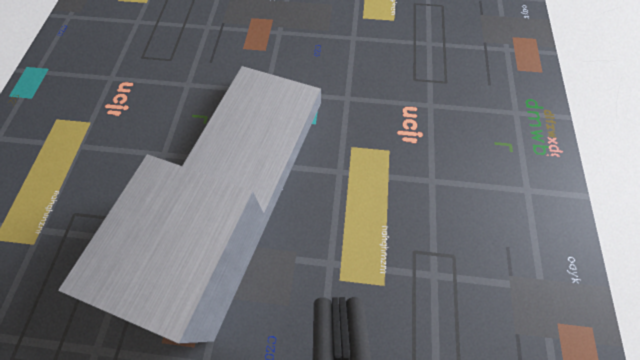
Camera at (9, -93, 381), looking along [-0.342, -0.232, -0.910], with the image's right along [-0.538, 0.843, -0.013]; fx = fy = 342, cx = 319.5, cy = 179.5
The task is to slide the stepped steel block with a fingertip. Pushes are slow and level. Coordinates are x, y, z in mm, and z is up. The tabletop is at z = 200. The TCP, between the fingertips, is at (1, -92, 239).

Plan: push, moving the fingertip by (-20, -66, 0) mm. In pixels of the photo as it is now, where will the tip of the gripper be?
(235, 192)

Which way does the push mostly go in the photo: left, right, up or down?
up

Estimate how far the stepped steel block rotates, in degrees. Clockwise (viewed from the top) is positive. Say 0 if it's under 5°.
-14

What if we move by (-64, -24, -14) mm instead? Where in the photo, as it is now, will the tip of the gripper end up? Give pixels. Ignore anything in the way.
(362, 176)

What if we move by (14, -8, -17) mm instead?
(303, 339)

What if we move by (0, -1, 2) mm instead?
(335, 315)

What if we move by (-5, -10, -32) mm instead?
(323, 300)

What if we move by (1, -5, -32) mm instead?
(326, 316)

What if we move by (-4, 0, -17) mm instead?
(341, 311)
